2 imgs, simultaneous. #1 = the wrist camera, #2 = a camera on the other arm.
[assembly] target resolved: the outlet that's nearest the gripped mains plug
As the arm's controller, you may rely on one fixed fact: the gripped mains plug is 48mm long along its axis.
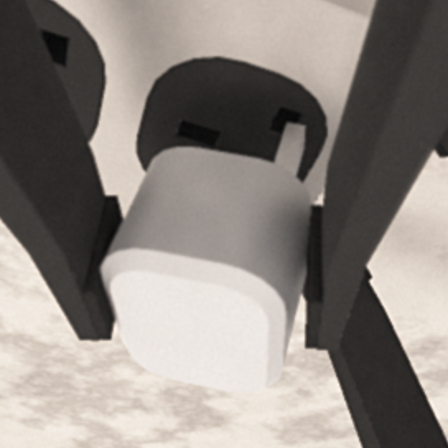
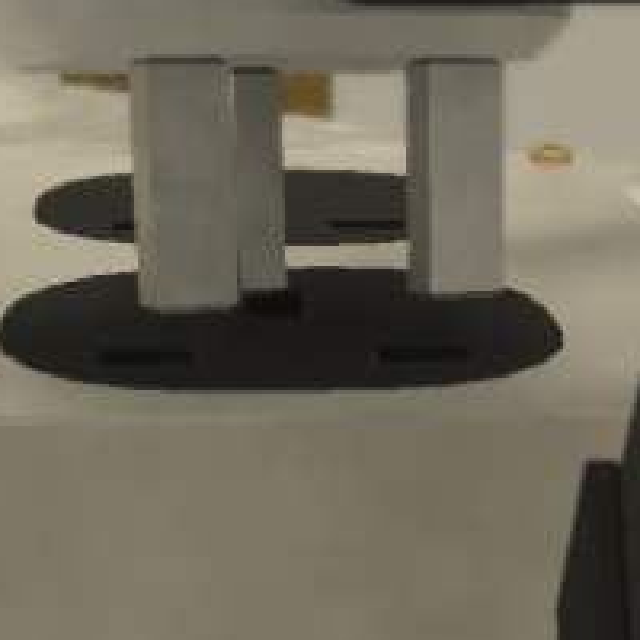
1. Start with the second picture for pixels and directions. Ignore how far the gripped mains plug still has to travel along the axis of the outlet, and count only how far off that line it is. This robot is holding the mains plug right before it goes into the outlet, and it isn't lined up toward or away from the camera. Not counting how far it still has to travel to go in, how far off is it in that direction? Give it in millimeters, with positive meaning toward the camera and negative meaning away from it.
+6.2 mm
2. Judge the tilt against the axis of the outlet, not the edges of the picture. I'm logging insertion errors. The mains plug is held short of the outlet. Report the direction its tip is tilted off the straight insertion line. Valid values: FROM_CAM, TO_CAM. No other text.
TO_CAM
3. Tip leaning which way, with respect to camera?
Toward the camera.
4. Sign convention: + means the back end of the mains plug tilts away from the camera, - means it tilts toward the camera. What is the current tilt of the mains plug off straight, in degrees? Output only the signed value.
+10.1
